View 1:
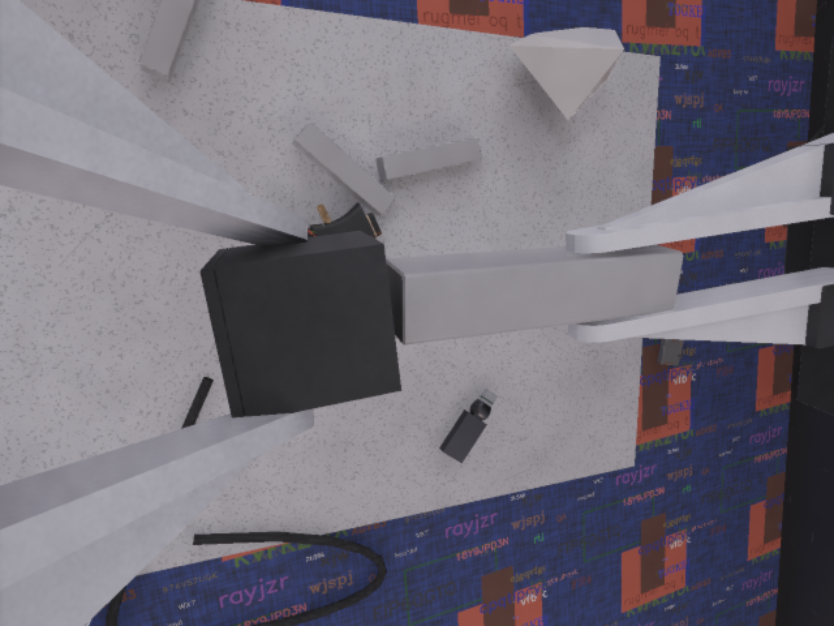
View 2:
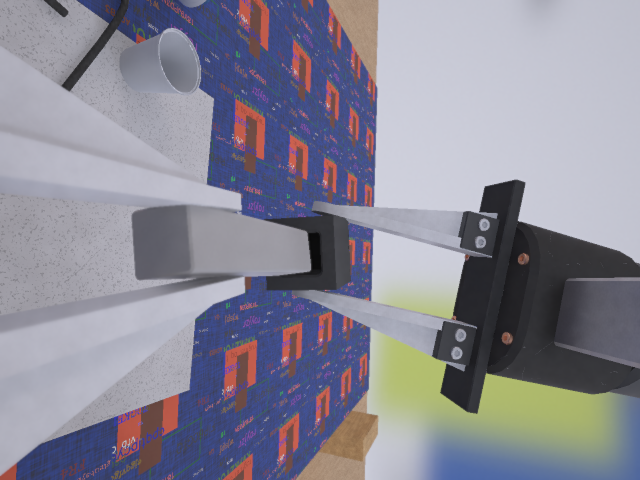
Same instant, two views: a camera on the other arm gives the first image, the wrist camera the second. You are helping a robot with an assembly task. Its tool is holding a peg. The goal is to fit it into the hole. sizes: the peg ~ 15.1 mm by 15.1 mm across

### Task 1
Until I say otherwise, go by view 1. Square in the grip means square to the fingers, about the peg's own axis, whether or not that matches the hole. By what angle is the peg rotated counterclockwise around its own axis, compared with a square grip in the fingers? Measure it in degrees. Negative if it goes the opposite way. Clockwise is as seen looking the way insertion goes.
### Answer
6
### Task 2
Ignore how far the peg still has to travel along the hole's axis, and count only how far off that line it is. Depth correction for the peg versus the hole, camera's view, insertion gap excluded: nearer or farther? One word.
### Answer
nearer
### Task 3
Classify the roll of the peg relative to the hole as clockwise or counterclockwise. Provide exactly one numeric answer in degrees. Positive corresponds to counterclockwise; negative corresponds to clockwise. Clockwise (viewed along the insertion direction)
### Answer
6
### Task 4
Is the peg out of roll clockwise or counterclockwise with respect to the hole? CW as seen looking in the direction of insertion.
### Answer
counterclockwise
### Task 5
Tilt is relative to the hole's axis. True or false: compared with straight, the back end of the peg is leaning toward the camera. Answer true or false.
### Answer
false
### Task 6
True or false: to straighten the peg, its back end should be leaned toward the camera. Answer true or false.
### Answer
true
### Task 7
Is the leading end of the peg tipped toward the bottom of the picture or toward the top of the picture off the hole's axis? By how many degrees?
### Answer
up, 4°
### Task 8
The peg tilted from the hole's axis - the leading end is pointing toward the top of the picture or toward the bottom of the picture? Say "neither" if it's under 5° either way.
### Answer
neither
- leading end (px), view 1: x=392, y=300
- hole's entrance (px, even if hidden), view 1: x=379, y=303
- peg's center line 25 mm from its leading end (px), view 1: x=499, y=290
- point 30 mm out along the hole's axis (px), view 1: x=514, y=281
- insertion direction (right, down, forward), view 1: [-0.96, 0.16, -0.22]
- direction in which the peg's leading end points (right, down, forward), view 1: [-0.95, 0.10, -0.31]
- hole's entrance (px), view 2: x=299, y=253
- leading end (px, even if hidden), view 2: x=290, y=253
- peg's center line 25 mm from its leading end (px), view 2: x=259, y=250
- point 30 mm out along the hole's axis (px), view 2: x=269, y=258
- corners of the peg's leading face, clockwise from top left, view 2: x=271, y=237, x=306, y=231, x=310, y=269, x=275, y=274
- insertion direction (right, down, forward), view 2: [0.25, -0.01, 0.97]
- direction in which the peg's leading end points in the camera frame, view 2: [0.32, 0.07, 0.94]
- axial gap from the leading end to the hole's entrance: 3.2 mm
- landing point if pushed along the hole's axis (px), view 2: x=293, y=252
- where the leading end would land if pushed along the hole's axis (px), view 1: x=377, y=303
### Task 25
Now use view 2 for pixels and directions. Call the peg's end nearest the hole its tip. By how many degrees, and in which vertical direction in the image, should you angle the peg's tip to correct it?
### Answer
5° up
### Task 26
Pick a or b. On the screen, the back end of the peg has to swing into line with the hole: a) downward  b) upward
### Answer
a
